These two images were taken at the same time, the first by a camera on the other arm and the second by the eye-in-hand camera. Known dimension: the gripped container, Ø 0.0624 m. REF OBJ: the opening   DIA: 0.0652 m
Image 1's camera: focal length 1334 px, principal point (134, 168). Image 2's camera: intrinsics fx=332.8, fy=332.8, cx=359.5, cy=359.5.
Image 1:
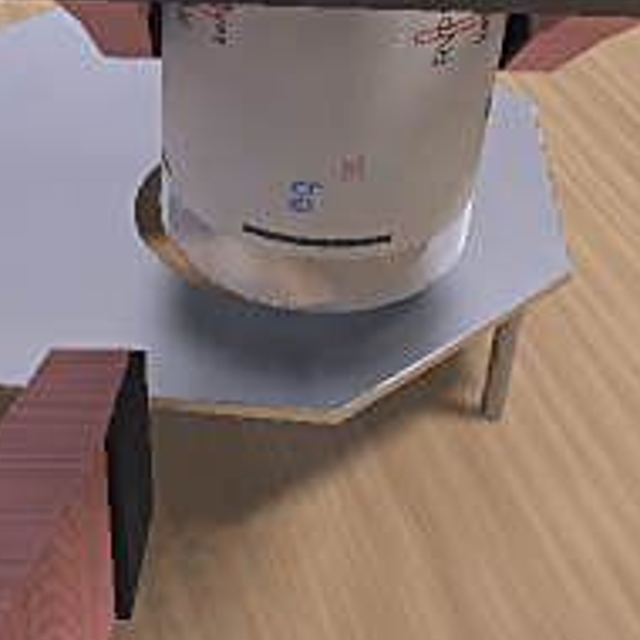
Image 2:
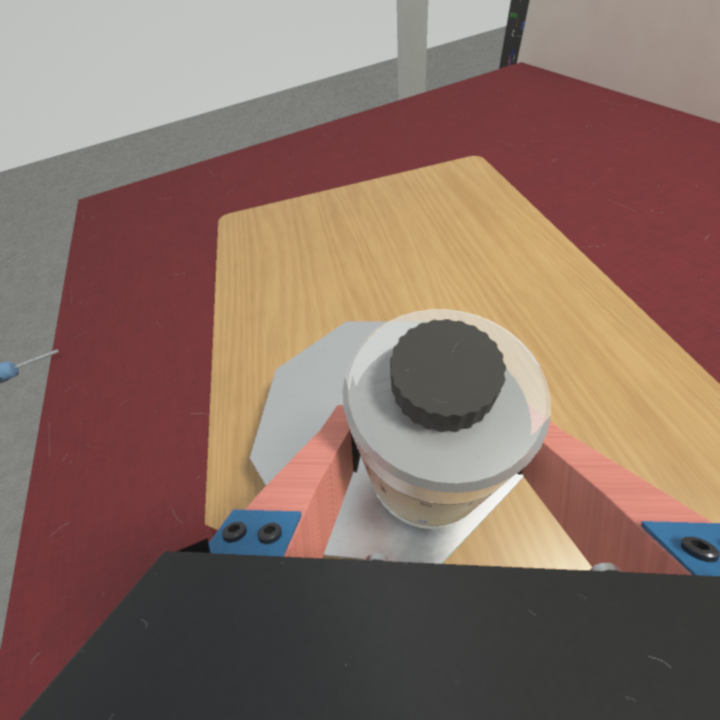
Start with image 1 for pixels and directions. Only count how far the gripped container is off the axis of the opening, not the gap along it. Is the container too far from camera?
No
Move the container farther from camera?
Yes
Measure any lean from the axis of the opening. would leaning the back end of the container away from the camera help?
yes
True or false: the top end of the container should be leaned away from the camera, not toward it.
True
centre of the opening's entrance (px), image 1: (281, 210)
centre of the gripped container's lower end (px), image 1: (311, 215)
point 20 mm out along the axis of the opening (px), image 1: (286, 133)
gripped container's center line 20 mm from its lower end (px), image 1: (319, 136)
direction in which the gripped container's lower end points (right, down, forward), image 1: [0.01, 0.80, 0.60]
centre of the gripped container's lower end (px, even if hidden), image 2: (425, 466)
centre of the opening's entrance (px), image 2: (414, 446)
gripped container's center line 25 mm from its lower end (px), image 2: (428, 453)
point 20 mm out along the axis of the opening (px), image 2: (414, 433)
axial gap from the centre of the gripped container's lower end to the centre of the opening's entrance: 10.2 mm
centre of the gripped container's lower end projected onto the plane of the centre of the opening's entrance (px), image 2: (424, 472)
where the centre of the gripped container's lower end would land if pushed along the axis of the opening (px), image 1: (308, 254)
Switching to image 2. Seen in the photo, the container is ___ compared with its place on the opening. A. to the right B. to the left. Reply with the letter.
A
